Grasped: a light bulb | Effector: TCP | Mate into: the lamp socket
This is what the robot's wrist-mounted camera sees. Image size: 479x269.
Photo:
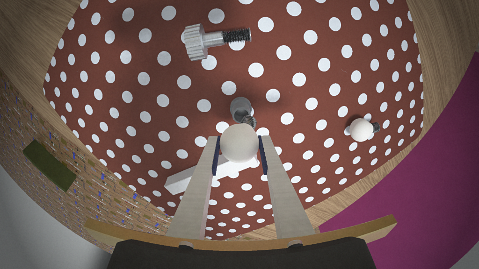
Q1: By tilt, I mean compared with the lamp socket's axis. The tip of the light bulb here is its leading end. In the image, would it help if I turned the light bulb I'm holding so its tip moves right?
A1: No
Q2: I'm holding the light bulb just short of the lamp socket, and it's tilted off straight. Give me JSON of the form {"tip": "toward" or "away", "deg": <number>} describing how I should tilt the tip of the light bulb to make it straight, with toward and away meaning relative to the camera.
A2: {"tip": "away", "deg": 4.3}
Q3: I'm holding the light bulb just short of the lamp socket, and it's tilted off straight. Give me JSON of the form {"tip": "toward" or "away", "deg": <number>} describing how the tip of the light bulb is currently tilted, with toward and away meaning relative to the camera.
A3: {"tip": "toward", "deg": 4.3}
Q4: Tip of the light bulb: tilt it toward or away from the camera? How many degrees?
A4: Away, 4.3°
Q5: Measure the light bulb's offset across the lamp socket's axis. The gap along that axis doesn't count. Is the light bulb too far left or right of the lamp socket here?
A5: right
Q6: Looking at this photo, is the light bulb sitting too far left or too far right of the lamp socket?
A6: It's sitting too far right.
